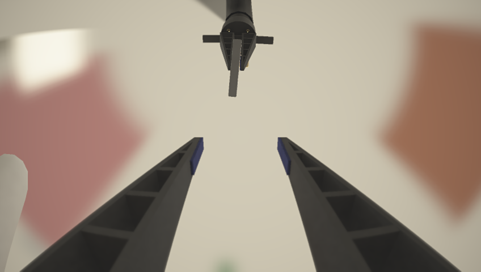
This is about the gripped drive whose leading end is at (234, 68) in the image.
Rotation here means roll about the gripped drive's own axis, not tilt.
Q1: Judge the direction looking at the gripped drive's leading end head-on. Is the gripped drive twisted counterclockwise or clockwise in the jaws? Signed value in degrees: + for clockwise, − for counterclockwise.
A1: 4
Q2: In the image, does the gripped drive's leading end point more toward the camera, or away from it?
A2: Toward
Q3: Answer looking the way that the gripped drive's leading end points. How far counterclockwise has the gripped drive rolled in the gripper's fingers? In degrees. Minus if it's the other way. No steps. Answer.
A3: 4
